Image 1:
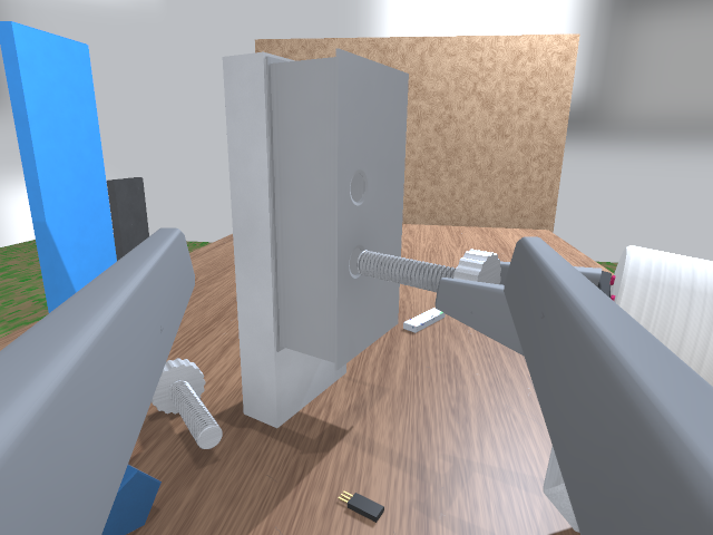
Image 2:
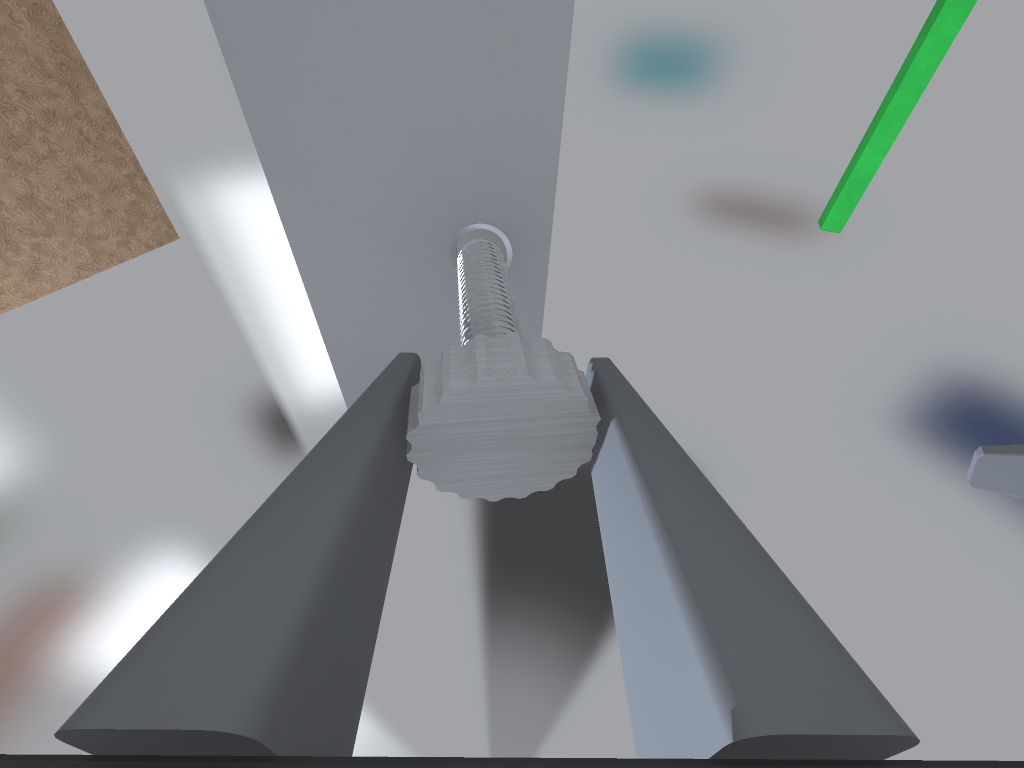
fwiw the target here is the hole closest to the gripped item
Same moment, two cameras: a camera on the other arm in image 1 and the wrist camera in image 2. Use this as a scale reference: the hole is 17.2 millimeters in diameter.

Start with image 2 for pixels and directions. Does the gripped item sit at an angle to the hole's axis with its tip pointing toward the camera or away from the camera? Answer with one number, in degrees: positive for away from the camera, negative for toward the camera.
1

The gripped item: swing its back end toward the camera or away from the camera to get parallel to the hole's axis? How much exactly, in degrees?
Away, 1 deg

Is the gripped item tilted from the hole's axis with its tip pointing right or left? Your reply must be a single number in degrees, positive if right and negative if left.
-6

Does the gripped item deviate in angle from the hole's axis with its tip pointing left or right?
Left

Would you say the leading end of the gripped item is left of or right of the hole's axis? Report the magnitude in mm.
0 mm

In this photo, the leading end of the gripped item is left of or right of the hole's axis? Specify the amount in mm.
0 mm

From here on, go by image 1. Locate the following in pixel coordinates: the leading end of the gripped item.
(363, 262)

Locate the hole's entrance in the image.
(357, 261)

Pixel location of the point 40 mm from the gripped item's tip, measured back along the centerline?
(420, 274)

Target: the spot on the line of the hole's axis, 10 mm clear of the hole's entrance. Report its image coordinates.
(371, 264)

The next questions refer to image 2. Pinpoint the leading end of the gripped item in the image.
(480, 260)

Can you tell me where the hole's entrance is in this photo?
(481, 254)

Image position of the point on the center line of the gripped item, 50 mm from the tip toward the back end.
(493, 353)

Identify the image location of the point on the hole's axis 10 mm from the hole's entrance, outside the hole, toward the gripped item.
(480, 268)

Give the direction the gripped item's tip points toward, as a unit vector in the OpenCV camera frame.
[-0.12, -0.68, 0.72]

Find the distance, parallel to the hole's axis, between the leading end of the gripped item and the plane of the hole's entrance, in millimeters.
4 mm

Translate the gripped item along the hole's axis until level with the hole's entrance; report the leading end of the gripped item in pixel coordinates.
(481, 254)

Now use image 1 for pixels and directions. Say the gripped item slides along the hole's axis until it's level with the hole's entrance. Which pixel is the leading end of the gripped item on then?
(357, 261)
